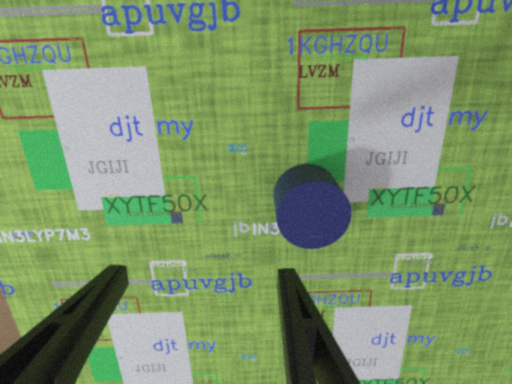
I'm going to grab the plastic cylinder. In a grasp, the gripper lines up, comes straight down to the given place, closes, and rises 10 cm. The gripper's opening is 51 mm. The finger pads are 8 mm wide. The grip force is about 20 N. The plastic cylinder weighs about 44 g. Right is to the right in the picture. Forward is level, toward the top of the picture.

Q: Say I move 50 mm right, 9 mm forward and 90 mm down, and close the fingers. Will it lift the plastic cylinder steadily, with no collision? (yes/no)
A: no

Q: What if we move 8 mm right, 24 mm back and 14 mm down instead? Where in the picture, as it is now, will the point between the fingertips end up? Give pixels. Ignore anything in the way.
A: [230, 304]

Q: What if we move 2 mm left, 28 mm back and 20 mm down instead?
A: [209, 300]
